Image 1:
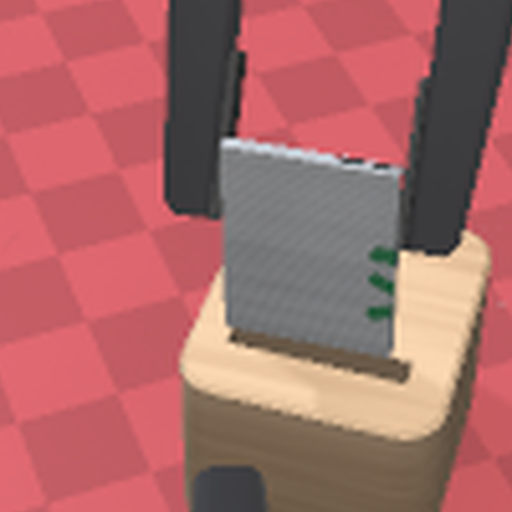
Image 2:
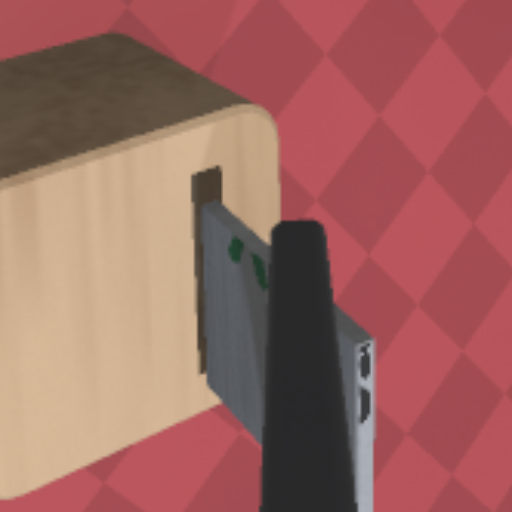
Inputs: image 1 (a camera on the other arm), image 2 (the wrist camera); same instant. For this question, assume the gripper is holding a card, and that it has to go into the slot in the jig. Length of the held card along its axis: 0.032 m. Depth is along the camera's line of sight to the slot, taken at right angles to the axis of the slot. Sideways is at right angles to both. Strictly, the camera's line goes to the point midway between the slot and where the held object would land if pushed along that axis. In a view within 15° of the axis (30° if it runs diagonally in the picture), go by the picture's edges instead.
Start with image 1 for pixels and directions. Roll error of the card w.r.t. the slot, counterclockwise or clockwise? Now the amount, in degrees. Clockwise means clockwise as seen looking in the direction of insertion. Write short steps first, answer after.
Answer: Across its leading end, its midline runs from (226, 322) to (391, 354)
Matched to the slot, that would run from (227, 321) to (391, 355)
So it's rolled about 1° counterclockwise
Answer: counterclockwise, 1°

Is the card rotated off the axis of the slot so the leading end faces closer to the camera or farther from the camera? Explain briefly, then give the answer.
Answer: If it were straight, the card would be seen about 42° from end-on
It's seen about 47° from end-on
Its rear end leans 47 - 42 = 5° farther from the camera, so its leading end points closer to the camera
Answer: closer

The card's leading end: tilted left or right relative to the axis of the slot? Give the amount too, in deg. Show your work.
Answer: Leading end at (308, 337)
30 mm back along its center line: (310, 167)
If it were straight, that would be at (314, 182)
The difference has a component of 4.0 px left
At about 7.74 px/mm, that's 4.0 / 7.74 = 0.5 mm
Its rear end leans asin(0.5 / 30) = 1° that way, so its leading end points right
Answer: right, 1°

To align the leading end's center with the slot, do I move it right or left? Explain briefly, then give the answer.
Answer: Leading end at (308, 337), slot at (319, 352)
Gap along the axis ≈ 1.5 mm
Pushed straight in, it lands at (308, 345)
Its miss has a component of 11.8 px left
Scale that way ≈ 7.11 px/mm
Offset = 11.8 / 7.11 = 1.7 mm
Answer: right

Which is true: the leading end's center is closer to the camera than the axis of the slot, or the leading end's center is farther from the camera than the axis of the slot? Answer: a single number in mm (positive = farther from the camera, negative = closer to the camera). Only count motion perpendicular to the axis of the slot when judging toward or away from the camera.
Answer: 1.3
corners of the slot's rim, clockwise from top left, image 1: (235, 321), (413, 362), (406, 384), (226, 342)
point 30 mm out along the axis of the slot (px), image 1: (326, 197)
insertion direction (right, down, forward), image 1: [0.00, 0.73, 0.69]
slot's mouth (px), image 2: (210, 270)
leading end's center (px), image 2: (211, 293)
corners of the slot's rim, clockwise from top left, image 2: (190, 174), (221, 164), (228, 362), (199, 375)
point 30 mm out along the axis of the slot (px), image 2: (372, 389)
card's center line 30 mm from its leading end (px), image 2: (354, 437)
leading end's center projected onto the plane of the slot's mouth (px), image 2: (204, 288)
